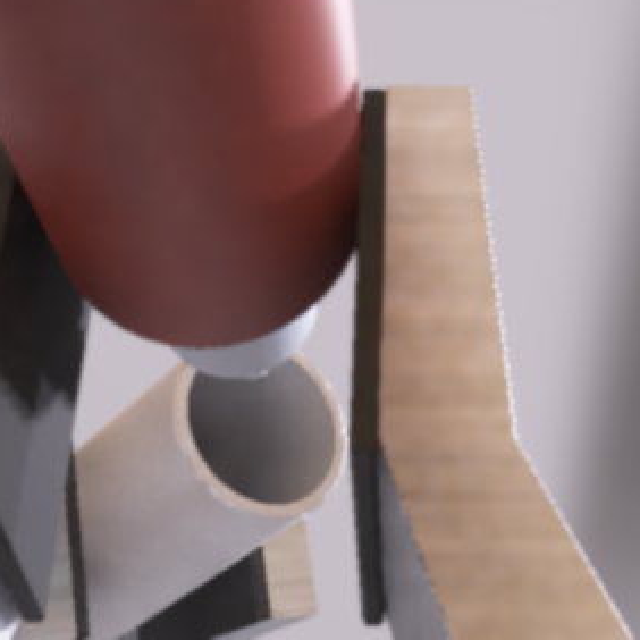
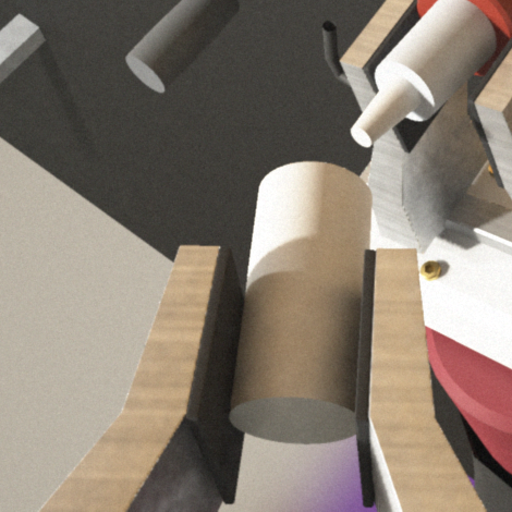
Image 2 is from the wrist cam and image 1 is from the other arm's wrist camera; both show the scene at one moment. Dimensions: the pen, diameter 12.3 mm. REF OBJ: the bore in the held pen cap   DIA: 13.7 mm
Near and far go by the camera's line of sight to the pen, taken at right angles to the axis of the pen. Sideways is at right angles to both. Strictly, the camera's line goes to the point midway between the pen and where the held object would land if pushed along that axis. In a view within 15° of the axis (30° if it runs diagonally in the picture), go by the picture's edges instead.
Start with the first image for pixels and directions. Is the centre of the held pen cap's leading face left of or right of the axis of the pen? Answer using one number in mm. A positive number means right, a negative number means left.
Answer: -0.5
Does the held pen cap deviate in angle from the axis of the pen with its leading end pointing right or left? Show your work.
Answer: Leading end at [263, 422]
30 mm back along its center line: [101, 543]
If it were straight, that would be at [289, 517]
The difference has a component of 185.8 px left
At about 10.83 px/mm, that's 185.8 / 10.83 = 17.2 mm
Its rear end leans asin(17.2 / 30) = 35° that way, so its leading end points right
So: Right
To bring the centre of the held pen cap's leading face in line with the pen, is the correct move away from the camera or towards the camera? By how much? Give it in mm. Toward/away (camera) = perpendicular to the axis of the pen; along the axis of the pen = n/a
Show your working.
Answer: The first image: leading end at [263, 422], pen at [251, 354]
The second image: leading end at [316, 195], pen at [361, 137]
Let g be the gap along the axis, d the offset away from the first image's camera, and s the offset to the right in the first image
s ≈ -0.5 mm
In the first image it looks 5.4 mm out along the axis: 0.35 g - 0.94 d - 0.01 s = 5.4
In the second image it looks 10.3 mm out along the axis: 0.87 g - 0.44 d + 0.2 s = 10.3
Solving: g = 11.2 mm, d = -1.6 mm
So: 1.6 mm away
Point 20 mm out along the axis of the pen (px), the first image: [273, 434]
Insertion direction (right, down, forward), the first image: [-0.01, -0.47, -0.88]
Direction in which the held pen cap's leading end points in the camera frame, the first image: [0.55, -0.50, -0.67]
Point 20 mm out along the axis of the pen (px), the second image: [271, 230]
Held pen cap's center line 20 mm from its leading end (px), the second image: [305, 321]
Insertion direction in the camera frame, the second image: [0.59, -0.69, 0.41]
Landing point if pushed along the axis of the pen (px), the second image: [363, 145]
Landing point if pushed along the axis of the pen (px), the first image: [250, 376]
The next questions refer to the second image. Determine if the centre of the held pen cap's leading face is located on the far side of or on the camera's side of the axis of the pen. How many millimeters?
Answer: 1.3 mm to the far side
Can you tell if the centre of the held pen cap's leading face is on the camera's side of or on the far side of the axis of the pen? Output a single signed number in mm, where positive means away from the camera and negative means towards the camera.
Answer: 1.3
